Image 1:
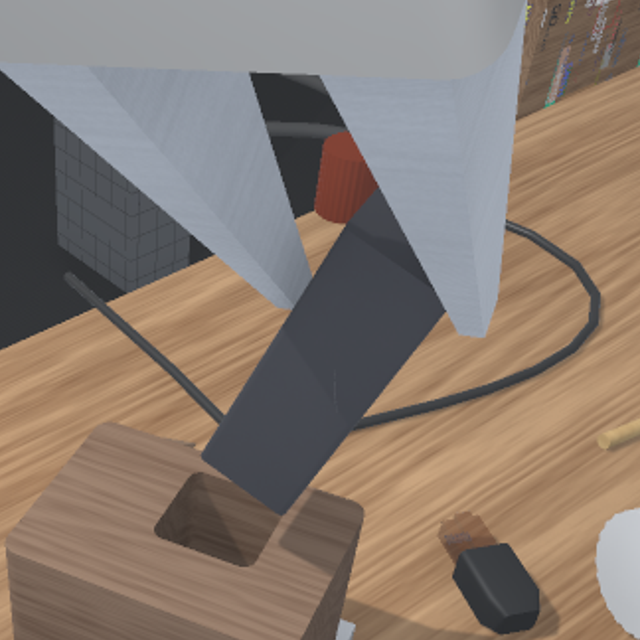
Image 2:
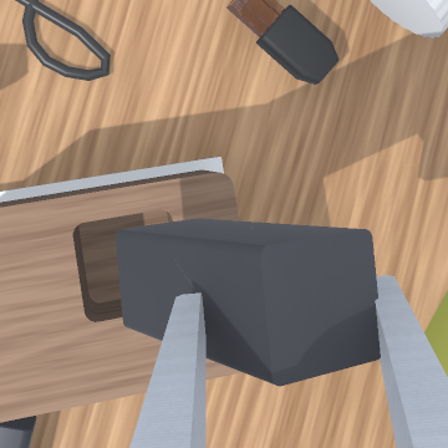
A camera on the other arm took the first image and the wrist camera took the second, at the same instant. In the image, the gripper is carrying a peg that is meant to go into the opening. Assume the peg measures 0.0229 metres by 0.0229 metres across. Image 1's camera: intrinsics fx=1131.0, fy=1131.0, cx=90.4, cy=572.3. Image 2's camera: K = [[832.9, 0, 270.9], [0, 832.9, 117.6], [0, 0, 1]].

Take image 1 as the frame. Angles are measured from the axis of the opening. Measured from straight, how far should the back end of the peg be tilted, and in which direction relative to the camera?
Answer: 8°, away from the camera
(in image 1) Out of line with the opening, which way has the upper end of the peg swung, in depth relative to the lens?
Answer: Toward the lens
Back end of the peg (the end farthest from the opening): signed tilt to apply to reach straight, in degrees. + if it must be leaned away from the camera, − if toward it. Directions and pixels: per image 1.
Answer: 8°
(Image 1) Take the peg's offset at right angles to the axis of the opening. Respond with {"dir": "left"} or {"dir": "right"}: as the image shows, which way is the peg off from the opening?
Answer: {"dir": "right"}
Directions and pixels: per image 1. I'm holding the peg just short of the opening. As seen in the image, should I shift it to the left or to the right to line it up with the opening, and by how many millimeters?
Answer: To the left, 7.9 mm
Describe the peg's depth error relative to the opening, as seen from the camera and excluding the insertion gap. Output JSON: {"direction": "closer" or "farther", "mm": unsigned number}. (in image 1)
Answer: {"direction": "closer", "mm": 2.7}
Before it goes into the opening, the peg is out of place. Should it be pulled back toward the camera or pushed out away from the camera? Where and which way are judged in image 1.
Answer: Pushed out
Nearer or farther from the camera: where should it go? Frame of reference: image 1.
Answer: farther
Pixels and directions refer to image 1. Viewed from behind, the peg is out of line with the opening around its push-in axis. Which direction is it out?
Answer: Clockwise
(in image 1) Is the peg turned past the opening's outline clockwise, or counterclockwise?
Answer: clockwise
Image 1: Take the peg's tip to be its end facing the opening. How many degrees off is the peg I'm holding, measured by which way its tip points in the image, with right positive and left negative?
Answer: -19°
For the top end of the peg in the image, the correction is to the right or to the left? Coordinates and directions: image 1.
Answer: left
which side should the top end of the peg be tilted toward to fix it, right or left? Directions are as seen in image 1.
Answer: left
